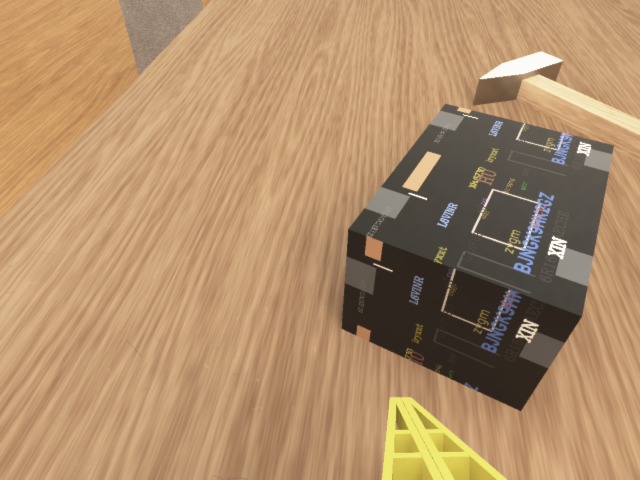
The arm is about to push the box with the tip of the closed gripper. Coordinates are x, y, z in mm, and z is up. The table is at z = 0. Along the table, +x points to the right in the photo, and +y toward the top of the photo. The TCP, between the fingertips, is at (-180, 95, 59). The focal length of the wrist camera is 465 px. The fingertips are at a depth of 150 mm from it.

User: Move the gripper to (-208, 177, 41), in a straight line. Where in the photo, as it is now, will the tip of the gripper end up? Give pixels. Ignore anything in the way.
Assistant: (314, 259)

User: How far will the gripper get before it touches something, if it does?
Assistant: All the way

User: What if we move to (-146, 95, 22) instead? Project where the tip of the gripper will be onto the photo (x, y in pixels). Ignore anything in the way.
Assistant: (479, 452)

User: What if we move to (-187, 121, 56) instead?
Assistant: (372, 341)
